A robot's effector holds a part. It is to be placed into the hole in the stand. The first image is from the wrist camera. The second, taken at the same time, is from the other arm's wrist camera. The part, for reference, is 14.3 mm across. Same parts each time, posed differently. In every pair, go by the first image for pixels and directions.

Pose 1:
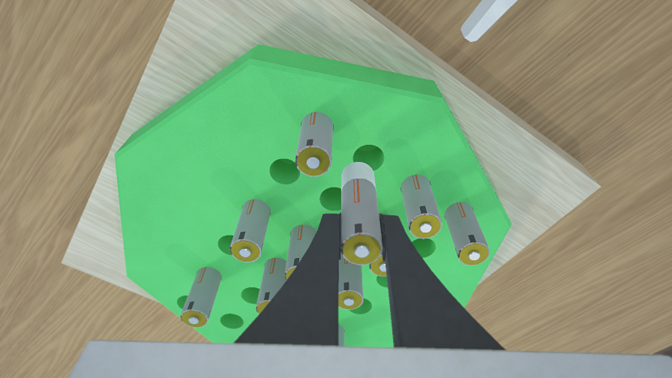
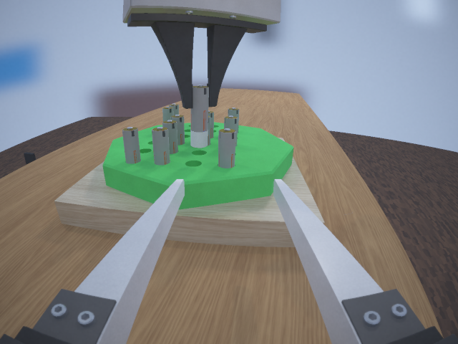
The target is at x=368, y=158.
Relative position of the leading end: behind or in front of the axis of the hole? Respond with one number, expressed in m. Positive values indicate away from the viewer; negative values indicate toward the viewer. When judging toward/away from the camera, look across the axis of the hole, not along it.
-0.001
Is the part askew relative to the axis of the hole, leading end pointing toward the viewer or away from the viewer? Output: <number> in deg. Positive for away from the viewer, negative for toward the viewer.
3
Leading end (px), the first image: x=357, y=175
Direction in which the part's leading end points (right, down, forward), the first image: [0.02, -0.53, 0.85]

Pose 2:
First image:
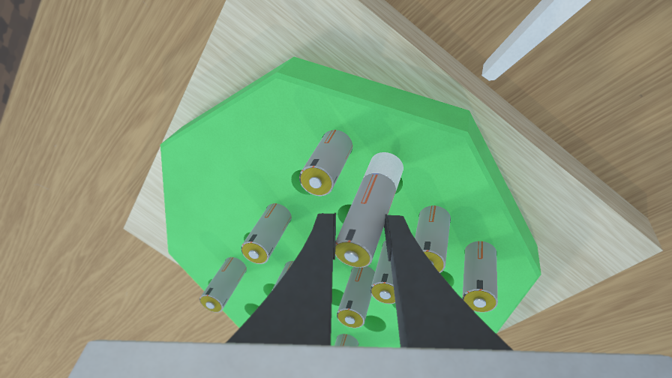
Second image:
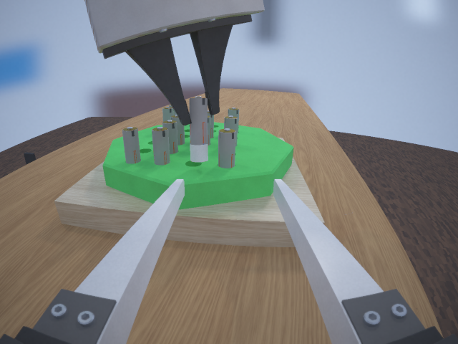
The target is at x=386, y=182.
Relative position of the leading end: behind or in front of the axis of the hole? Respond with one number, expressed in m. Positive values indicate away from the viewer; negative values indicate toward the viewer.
-0.014
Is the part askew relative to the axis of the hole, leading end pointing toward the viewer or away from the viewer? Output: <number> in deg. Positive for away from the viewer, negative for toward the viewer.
-8
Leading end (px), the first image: x=387, y=165
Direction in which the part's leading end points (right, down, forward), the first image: [0.32, -0.66, 0.68]

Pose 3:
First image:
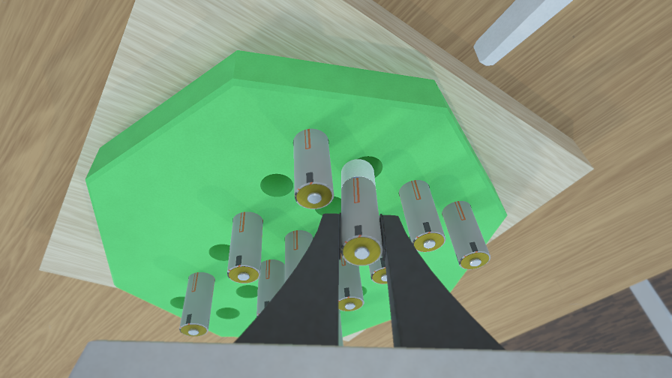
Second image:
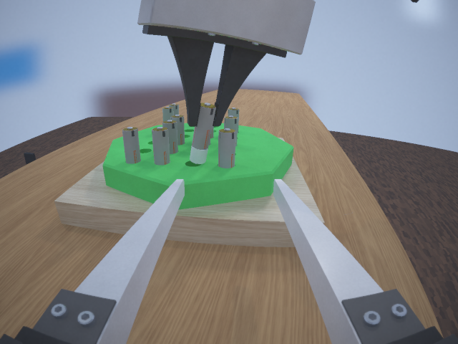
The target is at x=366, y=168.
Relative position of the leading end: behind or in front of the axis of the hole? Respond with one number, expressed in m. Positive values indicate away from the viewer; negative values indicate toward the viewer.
-0.001
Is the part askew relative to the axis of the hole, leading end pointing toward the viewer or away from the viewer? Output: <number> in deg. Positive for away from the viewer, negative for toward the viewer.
12
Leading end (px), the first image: x=357, y=172
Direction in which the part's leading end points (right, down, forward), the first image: [0.01, -0.57, 0.82]

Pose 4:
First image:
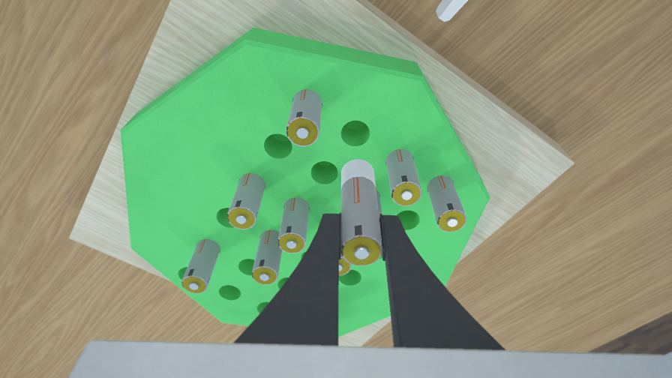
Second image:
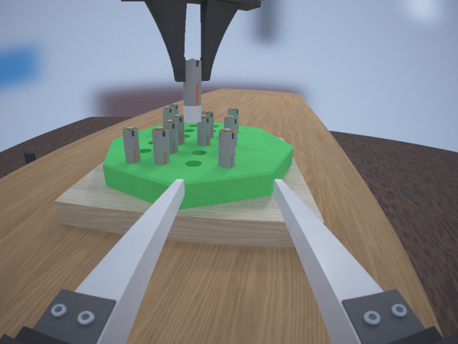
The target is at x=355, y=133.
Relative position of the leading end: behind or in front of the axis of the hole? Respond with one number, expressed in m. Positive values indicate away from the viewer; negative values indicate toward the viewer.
0.000
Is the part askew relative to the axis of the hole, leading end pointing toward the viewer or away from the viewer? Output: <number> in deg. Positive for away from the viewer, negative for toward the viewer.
0
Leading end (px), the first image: x=357, y=172
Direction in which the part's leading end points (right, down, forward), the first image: [0.01, -0.57, 0.82]

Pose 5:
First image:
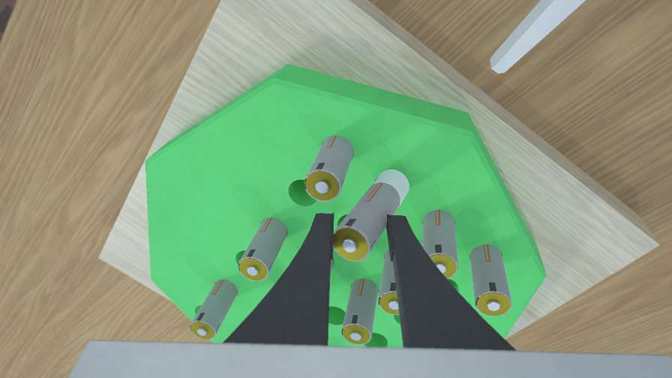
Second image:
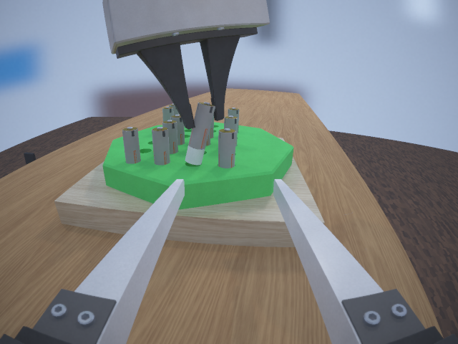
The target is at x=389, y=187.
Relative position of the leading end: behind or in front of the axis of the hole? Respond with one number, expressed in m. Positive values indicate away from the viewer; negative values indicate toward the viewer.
-0.004
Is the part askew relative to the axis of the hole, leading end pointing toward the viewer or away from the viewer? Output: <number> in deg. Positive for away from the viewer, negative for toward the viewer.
3
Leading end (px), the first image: x=393, y=184
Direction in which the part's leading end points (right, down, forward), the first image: [0.40, -0.42, 0.81]

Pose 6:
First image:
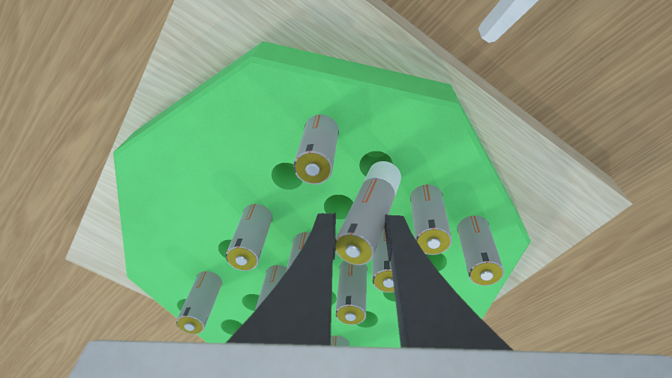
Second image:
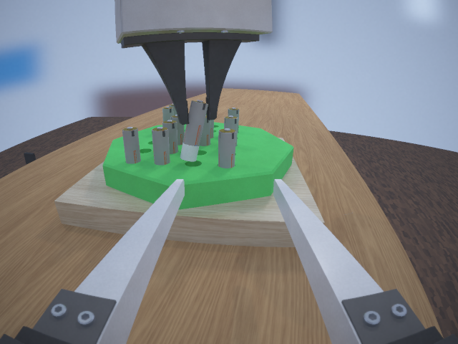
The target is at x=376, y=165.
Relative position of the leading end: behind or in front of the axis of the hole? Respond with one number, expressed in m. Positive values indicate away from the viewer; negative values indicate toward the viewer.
0.003
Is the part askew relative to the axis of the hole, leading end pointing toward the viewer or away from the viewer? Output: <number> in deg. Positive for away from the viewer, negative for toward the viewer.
1
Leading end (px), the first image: x=384, y=175
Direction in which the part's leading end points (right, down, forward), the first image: [0.31, -0.54, 0.79]
